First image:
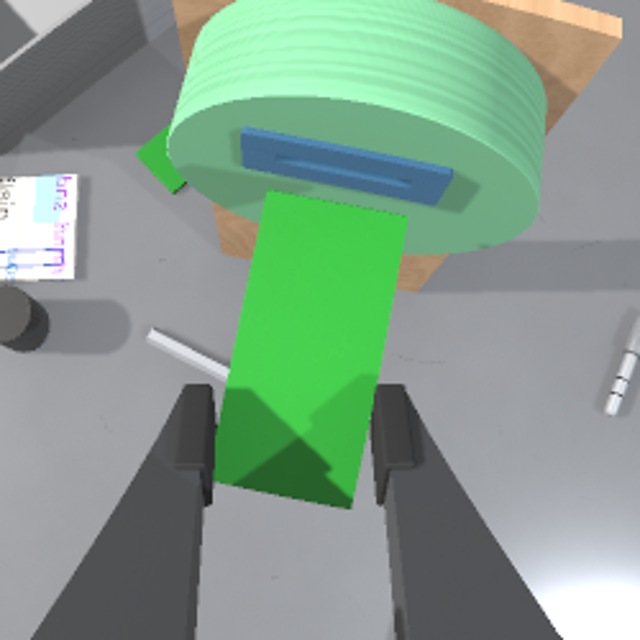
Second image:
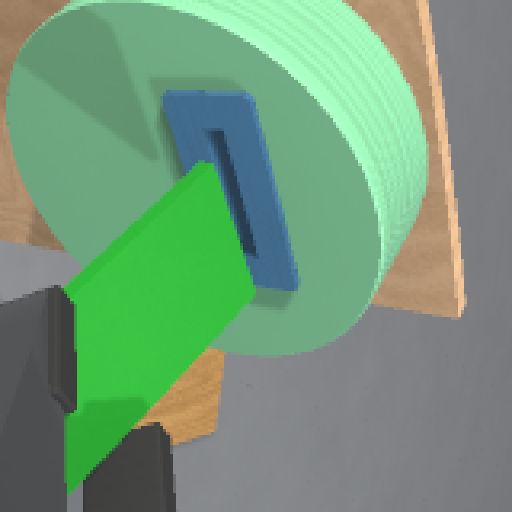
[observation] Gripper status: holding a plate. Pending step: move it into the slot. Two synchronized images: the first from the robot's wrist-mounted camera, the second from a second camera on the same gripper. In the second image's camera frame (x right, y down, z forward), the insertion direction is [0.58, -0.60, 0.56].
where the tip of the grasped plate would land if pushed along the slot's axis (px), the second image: (253,199)
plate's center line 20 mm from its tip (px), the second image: (156,304)
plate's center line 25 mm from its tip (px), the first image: (311,335)
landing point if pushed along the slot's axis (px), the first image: (345,162)
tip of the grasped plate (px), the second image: (230,229)
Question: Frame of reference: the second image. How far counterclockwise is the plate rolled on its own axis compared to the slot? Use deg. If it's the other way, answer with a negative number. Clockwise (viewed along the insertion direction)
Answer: 3
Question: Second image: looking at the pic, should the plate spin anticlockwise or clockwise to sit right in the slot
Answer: clockwise
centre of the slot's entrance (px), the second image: (232,196)
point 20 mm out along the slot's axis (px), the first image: (325,267)
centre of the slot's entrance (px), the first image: (343,170)
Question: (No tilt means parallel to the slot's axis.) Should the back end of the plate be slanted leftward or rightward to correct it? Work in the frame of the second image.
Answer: It should be slanted rightward.
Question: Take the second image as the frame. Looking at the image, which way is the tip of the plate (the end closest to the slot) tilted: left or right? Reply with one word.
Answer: right
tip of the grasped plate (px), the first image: (337,204)
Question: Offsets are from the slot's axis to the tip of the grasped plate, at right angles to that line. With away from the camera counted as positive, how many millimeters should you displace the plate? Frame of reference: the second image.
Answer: 3 mm
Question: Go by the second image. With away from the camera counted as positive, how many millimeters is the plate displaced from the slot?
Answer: -3 mm
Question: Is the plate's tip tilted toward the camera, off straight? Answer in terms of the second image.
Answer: Yes.
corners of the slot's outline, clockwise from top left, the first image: (274,153), (413,181), (410,188), (274,161)
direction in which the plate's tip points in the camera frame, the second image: [0.66, -0.58, 0.48]
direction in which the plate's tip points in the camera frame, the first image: [0.20, -0.97, 0.12]
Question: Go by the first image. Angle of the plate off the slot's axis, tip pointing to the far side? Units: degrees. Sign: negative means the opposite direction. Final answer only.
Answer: -7
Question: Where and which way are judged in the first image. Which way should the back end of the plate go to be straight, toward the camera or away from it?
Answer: Toward the camera, by 7°.
